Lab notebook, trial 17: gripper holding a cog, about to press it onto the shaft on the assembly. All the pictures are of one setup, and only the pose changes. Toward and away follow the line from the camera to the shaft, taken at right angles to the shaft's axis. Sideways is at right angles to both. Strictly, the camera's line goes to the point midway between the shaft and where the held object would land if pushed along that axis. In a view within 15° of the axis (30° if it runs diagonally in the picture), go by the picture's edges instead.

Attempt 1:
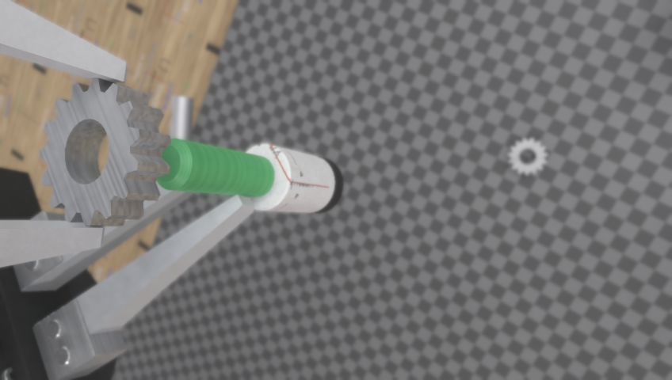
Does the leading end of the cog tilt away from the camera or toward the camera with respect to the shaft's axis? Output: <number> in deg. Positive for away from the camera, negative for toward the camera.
0
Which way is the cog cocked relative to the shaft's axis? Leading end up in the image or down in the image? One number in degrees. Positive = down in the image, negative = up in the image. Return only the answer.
0
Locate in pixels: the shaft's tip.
(166, 163)
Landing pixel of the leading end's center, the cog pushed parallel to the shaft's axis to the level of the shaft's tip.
(166, 163)

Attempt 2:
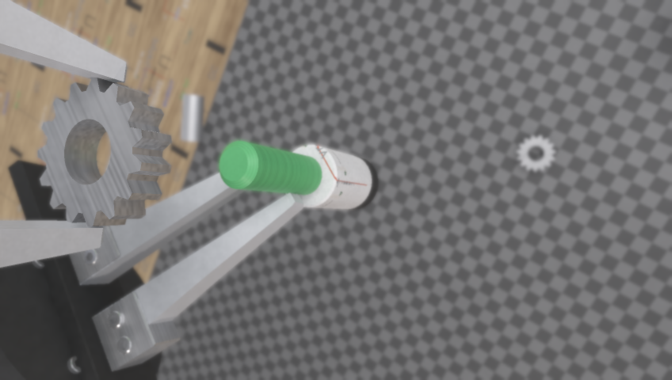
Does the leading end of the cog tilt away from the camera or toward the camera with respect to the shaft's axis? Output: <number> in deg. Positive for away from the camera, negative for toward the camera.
+2
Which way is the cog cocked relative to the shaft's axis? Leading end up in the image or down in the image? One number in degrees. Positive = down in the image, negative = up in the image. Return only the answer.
-1
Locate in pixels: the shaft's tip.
(233, 164)
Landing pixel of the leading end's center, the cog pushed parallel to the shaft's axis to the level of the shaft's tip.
(206, 167)

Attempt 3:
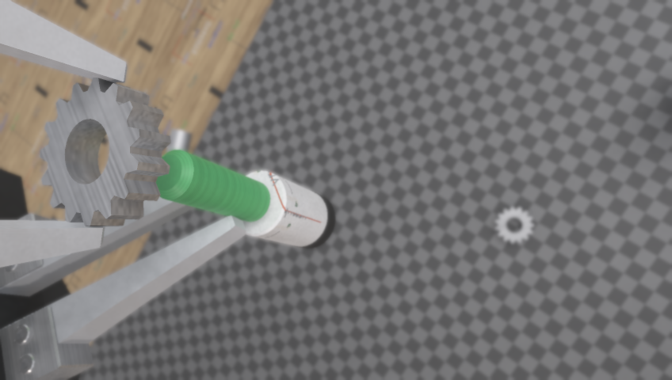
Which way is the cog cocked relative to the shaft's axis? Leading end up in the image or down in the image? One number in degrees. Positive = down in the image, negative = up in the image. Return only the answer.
-9
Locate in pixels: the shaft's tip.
(167, 172)
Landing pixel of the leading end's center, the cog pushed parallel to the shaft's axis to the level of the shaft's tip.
(167, 172)

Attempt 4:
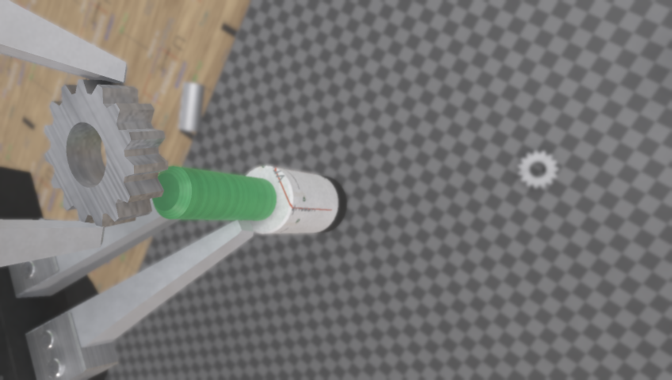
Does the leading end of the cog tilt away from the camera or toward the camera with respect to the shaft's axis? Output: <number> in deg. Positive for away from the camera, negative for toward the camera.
-3
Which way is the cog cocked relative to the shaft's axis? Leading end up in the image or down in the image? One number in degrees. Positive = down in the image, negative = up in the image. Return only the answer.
-12
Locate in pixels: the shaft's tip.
(165, 191)
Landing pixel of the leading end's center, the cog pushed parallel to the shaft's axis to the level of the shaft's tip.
(162, 158)

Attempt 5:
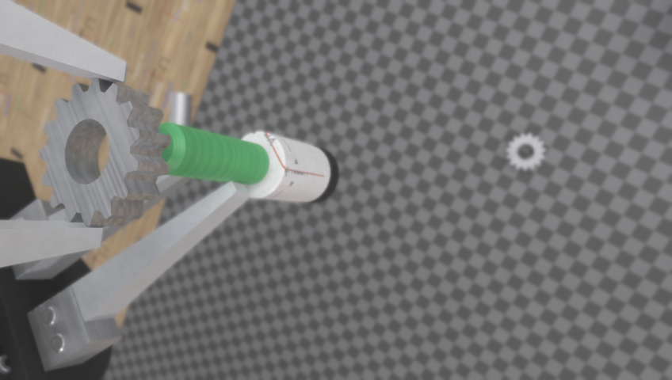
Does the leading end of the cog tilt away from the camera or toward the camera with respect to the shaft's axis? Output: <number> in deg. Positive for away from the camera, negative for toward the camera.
0
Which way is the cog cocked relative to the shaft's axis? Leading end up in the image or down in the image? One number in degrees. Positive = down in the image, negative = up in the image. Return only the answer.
0
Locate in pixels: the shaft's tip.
(159, 147)
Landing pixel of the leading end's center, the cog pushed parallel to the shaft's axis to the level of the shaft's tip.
(163, 162)

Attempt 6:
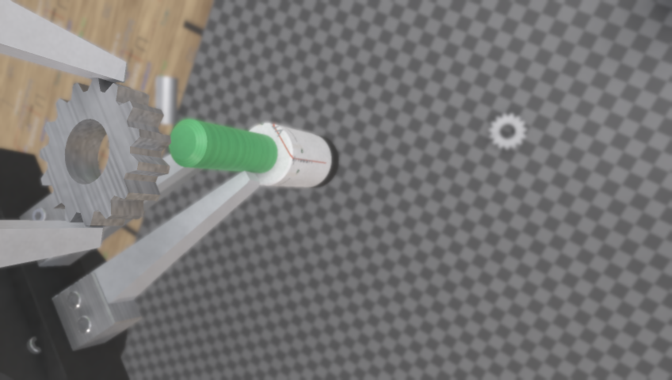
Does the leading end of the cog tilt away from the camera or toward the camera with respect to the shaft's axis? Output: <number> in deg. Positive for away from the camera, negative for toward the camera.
-3
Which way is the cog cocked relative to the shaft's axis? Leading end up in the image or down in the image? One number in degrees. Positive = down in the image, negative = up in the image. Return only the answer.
+2
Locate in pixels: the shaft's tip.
(182, 142)
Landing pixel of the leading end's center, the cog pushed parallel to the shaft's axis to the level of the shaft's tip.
(191, 163)

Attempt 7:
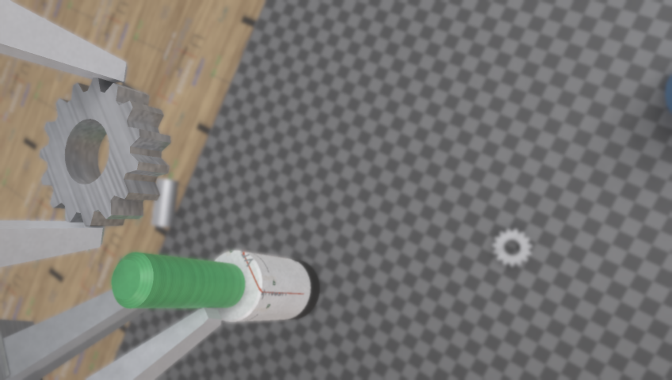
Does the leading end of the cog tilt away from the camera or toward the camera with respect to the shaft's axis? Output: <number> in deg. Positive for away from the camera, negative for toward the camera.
0
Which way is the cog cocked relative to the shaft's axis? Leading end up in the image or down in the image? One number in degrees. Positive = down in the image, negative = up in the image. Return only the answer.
-8
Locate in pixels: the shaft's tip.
(125, 279)
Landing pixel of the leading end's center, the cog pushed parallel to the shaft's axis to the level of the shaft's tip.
(151, 166)

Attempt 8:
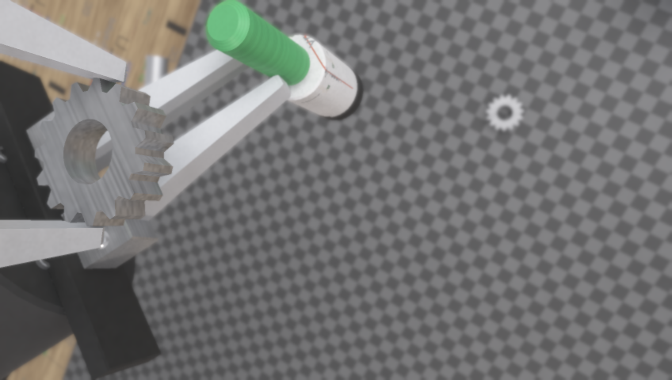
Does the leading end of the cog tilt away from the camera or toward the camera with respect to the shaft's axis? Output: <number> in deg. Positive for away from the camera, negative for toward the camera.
0
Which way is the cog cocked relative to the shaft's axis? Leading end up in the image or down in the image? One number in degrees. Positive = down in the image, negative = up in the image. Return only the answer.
0
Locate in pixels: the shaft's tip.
(222, 22)
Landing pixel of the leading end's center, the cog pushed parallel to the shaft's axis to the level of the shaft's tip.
(175, 164)
